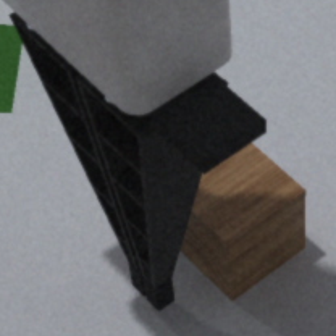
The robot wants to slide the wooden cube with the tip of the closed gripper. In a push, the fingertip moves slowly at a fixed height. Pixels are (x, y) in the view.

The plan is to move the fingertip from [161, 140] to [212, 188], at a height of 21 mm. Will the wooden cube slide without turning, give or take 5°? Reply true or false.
true
